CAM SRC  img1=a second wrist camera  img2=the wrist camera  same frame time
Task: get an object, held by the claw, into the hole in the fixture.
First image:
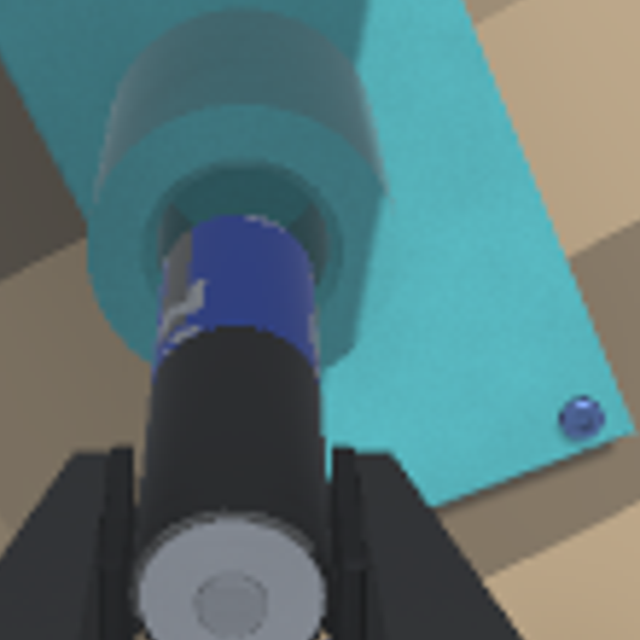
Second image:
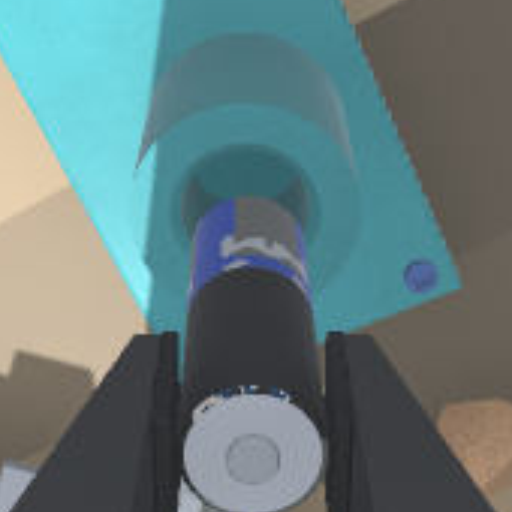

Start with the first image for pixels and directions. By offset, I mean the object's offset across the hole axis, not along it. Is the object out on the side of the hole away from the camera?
No

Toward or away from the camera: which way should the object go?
Away from the camera

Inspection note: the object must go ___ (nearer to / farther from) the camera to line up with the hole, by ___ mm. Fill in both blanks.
Farther from, 0.9 mm

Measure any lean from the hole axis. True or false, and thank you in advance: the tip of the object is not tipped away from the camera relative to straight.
True

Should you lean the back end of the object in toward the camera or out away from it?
toward
